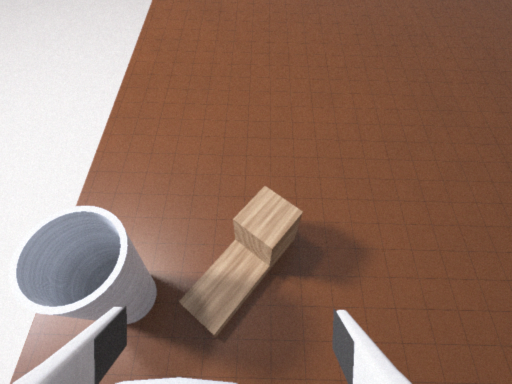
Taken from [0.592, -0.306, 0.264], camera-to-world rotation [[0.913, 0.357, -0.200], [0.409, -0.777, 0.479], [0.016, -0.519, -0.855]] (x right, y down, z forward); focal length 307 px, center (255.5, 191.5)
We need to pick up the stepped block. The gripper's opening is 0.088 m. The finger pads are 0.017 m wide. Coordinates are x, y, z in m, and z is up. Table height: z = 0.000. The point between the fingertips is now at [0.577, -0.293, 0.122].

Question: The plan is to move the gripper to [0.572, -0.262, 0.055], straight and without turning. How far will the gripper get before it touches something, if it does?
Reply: All the way

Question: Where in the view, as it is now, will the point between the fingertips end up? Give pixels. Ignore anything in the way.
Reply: [250, 292]

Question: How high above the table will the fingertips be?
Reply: 0.055 m

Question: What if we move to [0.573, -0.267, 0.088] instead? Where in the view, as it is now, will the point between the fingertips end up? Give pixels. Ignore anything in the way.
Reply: [248, 287]

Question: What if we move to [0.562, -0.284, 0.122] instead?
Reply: [210, 292]

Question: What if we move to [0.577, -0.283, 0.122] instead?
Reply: [240, 303]

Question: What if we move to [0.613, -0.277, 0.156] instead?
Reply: [343, 314]

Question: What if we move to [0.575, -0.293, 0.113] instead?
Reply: [227, 328]

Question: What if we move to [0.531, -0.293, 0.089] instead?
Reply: [159, 297]

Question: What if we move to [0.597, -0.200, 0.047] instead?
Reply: [313, 233]
